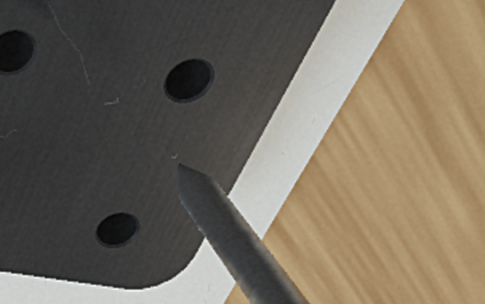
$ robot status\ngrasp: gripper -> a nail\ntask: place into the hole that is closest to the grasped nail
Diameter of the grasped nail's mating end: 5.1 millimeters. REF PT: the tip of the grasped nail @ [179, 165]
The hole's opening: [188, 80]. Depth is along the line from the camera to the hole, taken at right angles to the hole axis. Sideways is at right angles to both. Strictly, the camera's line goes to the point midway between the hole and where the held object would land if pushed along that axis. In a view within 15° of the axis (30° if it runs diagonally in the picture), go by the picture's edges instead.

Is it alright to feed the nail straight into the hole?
Not yet. Tilt the nail's back end 3° left and 3° farther from the camera, pivoting on its tip. Move the nail 7 mm right. Then slide it straight in.
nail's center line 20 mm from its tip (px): [231, 236]
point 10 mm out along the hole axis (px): [210, 111]
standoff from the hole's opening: 17 mm
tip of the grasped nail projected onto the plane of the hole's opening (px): [145, 109]
